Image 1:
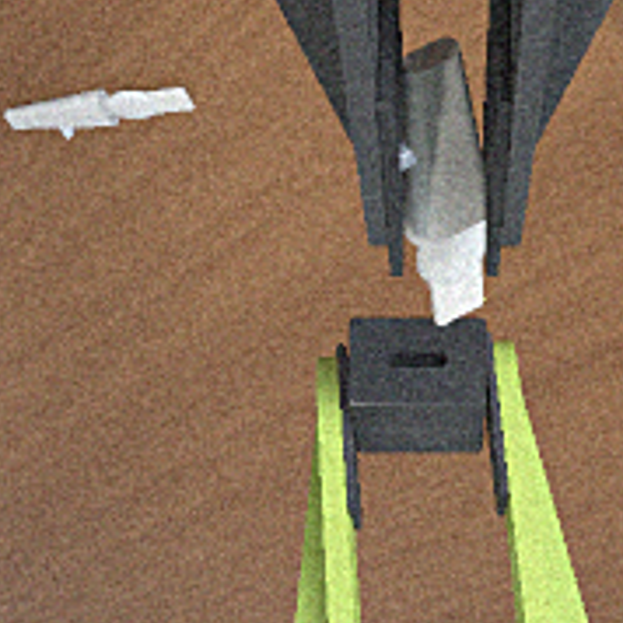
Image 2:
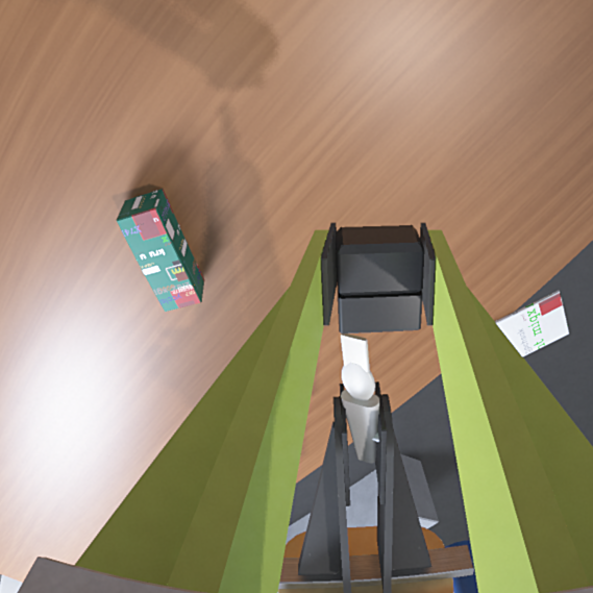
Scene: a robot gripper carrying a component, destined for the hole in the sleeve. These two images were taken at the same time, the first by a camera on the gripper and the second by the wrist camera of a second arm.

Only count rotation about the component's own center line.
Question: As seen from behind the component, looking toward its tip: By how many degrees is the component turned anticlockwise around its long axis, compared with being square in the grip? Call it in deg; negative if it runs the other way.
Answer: 29
